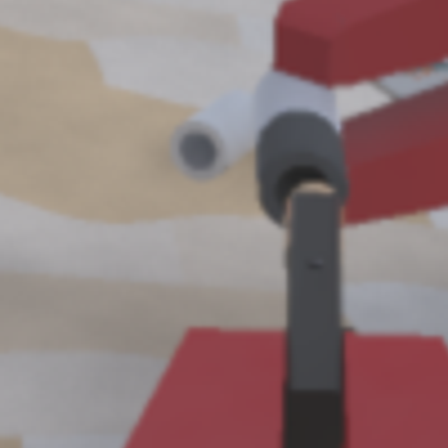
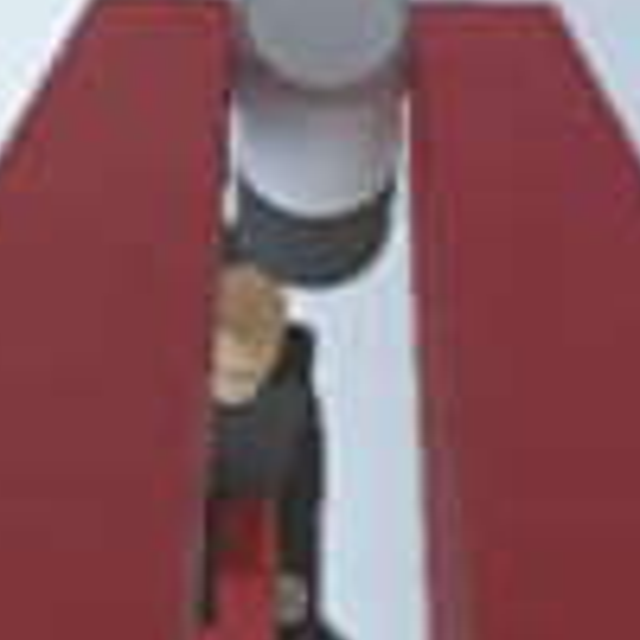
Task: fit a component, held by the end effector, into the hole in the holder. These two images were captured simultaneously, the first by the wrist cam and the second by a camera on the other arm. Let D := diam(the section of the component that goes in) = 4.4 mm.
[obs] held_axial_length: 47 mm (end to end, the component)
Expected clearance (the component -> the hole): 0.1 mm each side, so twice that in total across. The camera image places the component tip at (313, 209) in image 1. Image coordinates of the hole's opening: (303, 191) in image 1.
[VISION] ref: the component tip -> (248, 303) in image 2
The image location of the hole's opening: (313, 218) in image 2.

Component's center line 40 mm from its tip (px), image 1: (312, 410)
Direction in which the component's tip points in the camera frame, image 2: [0.07, -0.39, -0.92]
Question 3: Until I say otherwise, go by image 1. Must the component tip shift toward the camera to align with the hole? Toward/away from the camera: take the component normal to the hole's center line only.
No
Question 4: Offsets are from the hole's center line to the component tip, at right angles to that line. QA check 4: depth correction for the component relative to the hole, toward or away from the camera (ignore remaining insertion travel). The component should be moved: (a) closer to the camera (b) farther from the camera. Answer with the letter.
b
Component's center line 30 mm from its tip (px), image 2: (217, 443)
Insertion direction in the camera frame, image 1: [0.00, -0.41, 0.91]
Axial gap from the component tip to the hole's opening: 1.21 cm
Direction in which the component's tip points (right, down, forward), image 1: [0.04, -0.35, 0.94]
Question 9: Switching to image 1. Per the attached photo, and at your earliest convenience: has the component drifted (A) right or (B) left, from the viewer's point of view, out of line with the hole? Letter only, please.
A
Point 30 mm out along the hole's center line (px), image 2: (302, 403)
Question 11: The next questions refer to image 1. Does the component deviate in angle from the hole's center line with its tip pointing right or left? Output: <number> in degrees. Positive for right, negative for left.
2
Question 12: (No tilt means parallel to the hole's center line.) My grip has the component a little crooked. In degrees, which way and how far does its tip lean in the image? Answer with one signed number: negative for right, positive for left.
-2°
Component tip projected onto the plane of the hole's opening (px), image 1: (308, 156)
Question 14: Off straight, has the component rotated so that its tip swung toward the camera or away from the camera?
Away from the camera
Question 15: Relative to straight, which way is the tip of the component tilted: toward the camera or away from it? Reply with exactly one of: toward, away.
away
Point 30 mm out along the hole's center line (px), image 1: (318, 342)
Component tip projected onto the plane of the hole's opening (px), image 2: (248, 222)
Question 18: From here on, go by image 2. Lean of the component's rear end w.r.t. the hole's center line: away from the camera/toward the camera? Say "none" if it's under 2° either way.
Away
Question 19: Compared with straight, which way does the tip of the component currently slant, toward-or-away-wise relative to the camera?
Toward the camera
